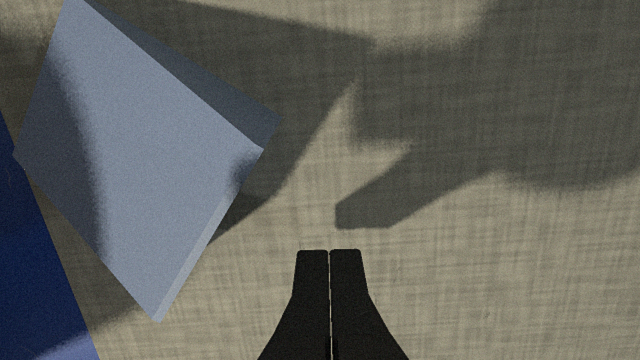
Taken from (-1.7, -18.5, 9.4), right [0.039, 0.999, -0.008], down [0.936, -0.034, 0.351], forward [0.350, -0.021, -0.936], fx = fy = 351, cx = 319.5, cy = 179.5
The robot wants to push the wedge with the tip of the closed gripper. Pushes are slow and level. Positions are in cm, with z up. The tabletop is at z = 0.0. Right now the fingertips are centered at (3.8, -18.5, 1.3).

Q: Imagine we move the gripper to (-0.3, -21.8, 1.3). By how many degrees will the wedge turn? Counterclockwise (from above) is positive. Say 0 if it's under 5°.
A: 32
